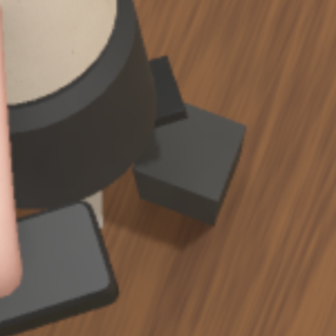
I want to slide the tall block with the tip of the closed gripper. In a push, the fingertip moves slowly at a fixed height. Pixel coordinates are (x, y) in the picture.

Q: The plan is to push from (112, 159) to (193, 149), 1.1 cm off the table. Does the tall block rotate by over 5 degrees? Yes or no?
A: Yes

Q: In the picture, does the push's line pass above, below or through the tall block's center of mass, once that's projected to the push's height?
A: Above it

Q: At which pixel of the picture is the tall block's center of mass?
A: (189, 164)
